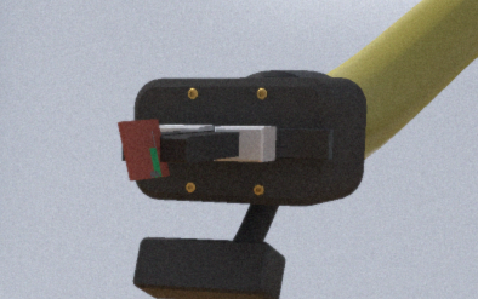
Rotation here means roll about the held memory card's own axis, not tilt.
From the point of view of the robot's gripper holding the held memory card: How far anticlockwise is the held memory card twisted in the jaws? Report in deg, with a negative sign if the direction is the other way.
-14
